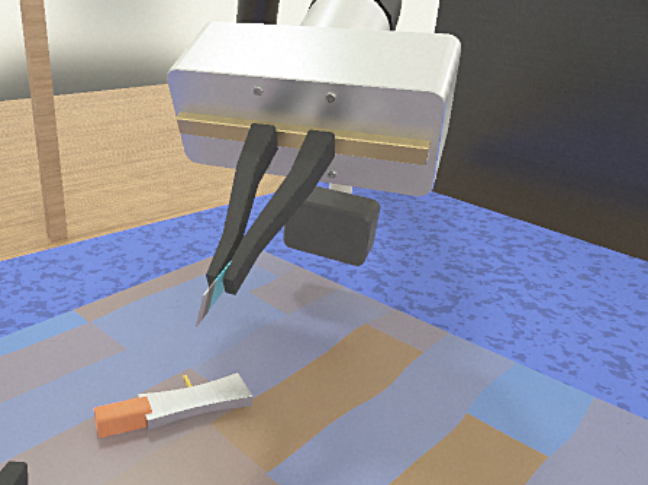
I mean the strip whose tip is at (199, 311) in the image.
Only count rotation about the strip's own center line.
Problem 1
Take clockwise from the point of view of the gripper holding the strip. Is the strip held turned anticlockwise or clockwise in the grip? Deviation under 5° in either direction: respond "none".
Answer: anticlockwise
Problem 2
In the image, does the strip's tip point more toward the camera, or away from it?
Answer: toward
